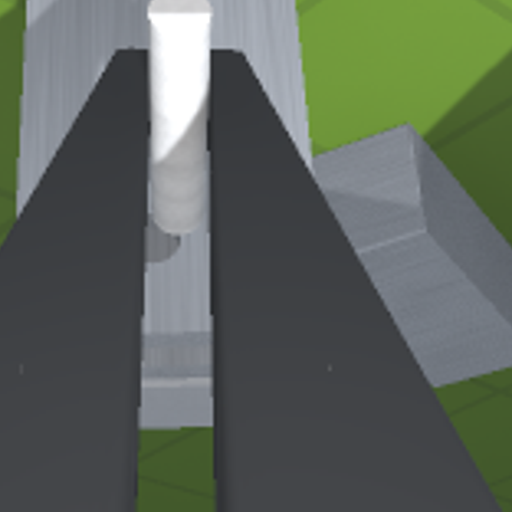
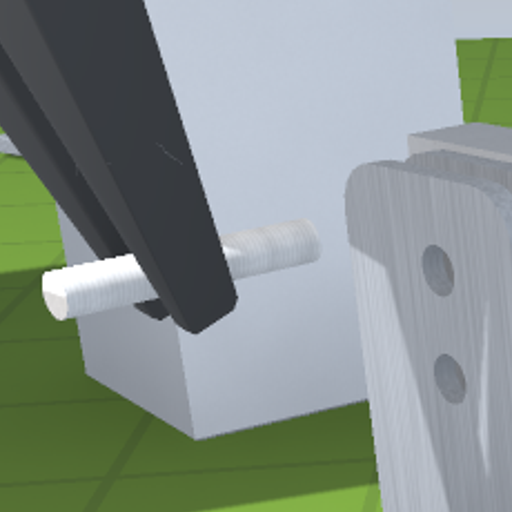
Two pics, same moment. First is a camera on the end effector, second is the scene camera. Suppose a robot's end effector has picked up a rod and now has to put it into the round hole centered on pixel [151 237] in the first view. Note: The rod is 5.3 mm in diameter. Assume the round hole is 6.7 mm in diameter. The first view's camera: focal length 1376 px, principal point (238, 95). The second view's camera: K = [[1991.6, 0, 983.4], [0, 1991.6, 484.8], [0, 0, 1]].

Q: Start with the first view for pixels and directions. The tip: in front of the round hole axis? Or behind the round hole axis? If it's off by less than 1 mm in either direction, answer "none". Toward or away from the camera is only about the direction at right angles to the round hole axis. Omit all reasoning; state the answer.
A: in front
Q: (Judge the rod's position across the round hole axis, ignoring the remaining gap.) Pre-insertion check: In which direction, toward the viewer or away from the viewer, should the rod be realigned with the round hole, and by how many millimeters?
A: Away from the viewer, 7 mm
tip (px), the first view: (178, 212)
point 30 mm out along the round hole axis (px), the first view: (148, 75)
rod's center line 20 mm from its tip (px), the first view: (179, 93)
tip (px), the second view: (308, 240)
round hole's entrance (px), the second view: (438, 270)
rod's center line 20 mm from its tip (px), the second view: (152, 274)
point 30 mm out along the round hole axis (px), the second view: (221, 324)
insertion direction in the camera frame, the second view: [0.64, -0.28, 0.72]
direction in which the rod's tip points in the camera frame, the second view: [0.64, -0.28, 0.72]
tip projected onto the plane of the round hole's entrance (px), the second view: (419, 215)
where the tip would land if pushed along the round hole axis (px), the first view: (177, 288)
